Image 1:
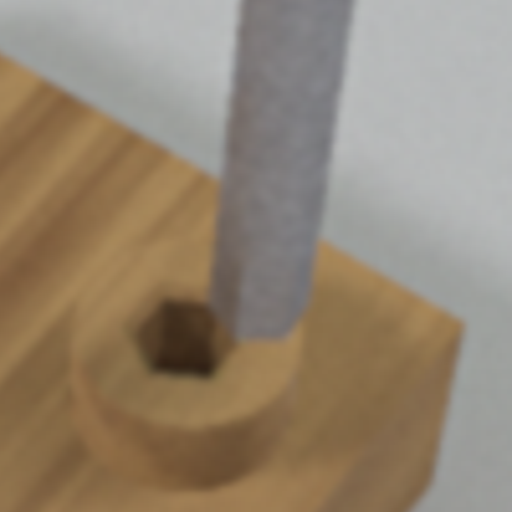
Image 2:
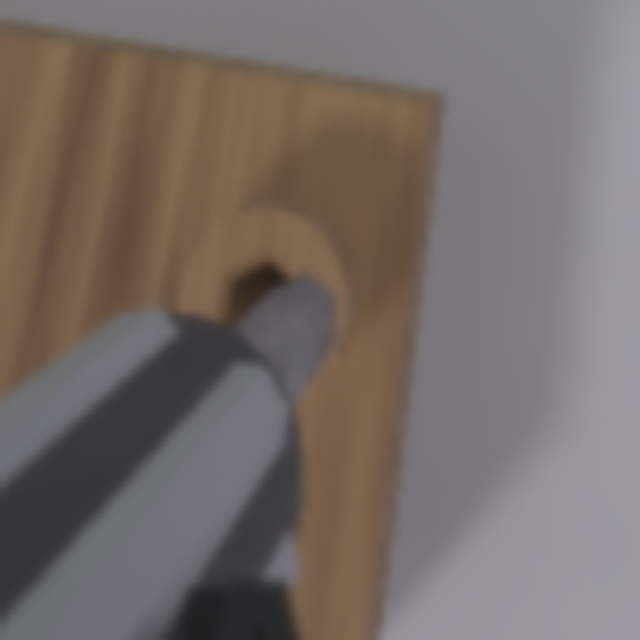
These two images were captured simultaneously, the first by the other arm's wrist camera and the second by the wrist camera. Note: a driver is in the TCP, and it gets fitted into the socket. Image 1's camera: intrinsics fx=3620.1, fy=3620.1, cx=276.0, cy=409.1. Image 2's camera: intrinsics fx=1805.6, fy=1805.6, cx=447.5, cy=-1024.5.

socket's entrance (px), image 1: [188, 331]
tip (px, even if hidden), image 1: [257, 306]
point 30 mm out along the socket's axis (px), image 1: [211, 89]
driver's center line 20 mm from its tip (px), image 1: [278, 144]
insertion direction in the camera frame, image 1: [-0.08, 0.55, 0.83]
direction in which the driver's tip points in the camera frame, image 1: [-0.08, 0.55, 0.83]
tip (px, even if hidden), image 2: [304, 317]
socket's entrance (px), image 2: [261, 309]
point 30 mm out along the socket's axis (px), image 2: [210, 362]
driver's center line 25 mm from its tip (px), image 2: [267, 362]
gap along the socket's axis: 7 mm
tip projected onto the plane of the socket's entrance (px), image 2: [312, 307]
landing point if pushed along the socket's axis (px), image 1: [251, 356]

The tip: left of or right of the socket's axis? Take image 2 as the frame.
right

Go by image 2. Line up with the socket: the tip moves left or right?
left

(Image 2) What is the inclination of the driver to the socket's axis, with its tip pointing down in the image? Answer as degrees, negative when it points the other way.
0

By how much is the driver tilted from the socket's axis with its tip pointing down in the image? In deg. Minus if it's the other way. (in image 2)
0

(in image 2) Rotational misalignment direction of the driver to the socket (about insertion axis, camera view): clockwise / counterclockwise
counterclockwise

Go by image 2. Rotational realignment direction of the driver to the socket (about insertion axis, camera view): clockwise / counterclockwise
clockwise

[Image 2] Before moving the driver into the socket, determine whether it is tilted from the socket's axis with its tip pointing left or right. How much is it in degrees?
0°

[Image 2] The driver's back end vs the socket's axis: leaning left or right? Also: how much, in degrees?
0°
